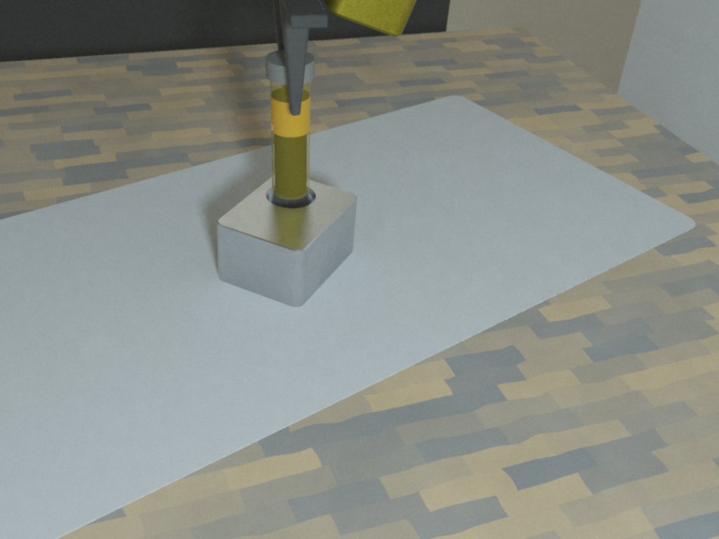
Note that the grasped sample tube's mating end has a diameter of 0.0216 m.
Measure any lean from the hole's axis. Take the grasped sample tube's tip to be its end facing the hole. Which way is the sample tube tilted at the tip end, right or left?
Right

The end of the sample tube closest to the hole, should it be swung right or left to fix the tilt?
It should be swung left.
